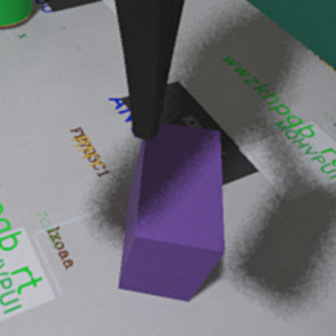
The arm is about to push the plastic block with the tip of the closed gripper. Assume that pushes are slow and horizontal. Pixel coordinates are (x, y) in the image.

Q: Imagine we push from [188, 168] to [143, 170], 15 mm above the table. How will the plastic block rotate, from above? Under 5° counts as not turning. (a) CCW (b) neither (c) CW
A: a
